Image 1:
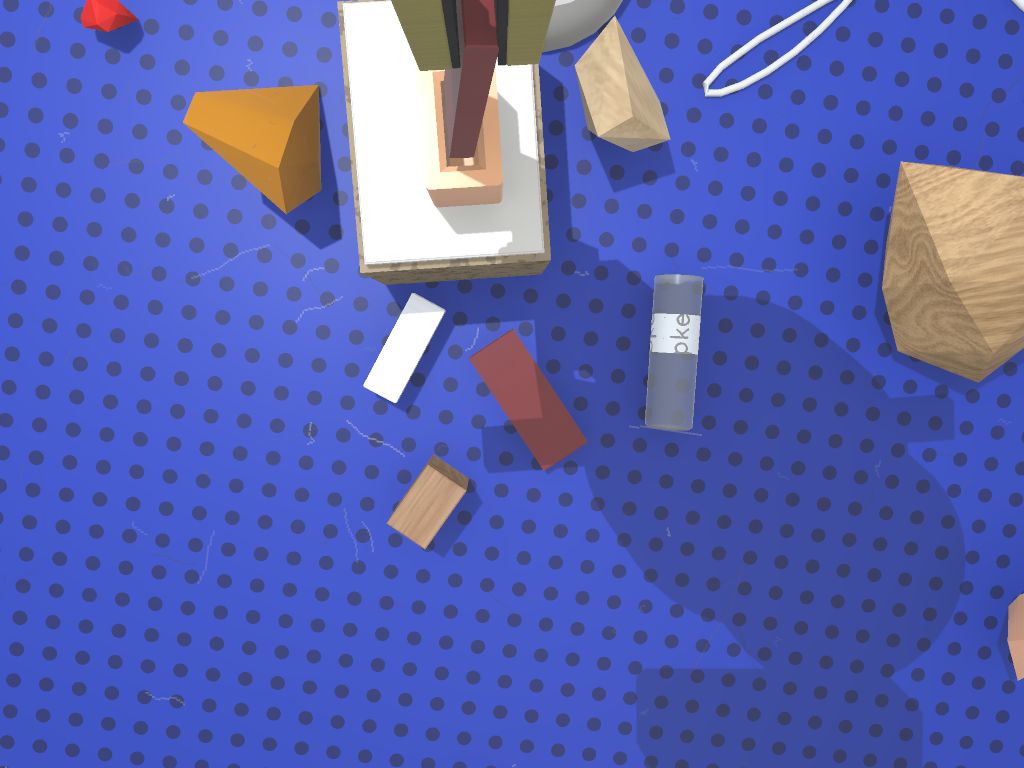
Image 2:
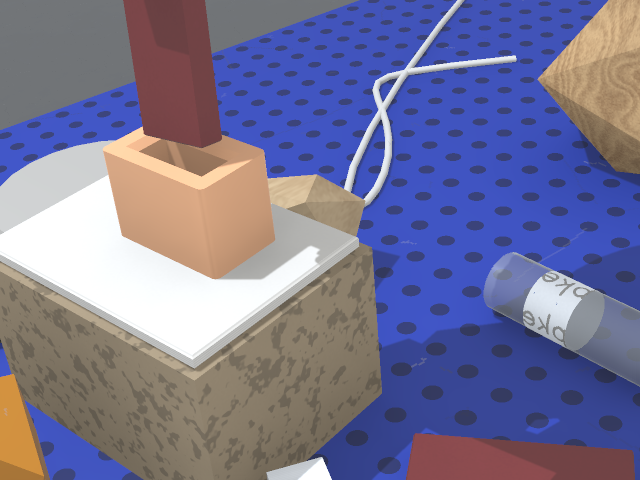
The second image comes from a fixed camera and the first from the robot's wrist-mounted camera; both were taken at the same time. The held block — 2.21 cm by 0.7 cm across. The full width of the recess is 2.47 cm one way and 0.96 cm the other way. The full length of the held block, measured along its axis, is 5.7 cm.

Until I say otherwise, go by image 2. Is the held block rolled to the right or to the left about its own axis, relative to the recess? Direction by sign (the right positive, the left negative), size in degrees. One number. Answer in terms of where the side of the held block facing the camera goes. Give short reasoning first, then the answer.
Across its lower end, its midline runs from (173, 141) to (191, 134)
Matched to the recess, that would run from (173, 141) to (191, 134)
So it's rolled about 0°
=> 0

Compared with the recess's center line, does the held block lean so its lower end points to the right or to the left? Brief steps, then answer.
Lower end at (182, 138)
30 mm back along its center line: (166, 20)
If it were straight, that would be at (163, 26)
The difference has a component of 4.3 px to the right
At about 4.2 px/mm, that's 4.3 / 4.2 = 1.0 mm
Its upper end leans asin(1.0 / 30) = 2° that way, so its lower end points to the left
=> Left

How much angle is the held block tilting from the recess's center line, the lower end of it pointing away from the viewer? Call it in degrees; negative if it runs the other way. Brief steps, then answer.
If it were straight, the held block would be seen about 63° from end-on
It's seen about 73° from end-on
Its upper end leans 73 - 63 = 10° away from the viewer, so its lower end points toward the viewer
=> -10

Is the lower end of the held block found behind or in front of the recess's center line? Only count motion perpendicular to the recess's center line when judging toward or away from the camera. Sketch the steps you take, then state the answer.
Image 2: lower end at (182, 138), recess at (182, 150)
Image 1: lower end at (458, 120), recess at (459, 120)
Let g be the gap along the axis, d the offset away from image 2's camera, and s the offset to the right in image 2
s ≈ 0.6 mm
In image 2 it looks 2.9 mm out along the axis: 0.89 g + 0.47 d = 2.9
In image 1 it looks -0.2 mm across the axis (right is positive): 0.69 d + 0.72 s = -0.2
Solving: g = 3.7 mm, d = -0.9 mm
=> In front

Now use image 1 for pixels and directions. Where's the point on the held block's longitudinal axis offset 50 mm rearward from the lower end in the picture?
(474, 14)

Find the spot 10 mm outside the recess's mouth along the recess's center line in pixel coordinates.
(457, 109)

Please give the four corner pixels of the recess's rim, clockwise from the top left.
(439, 78), (472, 76), (479, 162), (446, 165)

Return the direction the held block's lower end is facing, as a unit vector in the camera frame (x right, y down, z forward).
[-0.15, 0.05, 0.99]

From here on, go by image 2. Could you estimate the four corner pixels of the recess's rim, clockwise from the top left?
(136, 145), (163, 130), (229, 154), (201, 171)

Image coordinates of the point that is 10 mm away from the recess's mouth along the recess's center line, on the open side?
(175, 115)

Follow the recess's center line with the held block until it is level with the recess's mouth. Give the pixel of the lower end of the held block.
(184, 151)

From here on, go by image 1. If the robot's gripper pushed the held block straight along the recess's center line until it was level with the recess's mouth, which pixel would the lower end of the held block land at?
(459, 124)
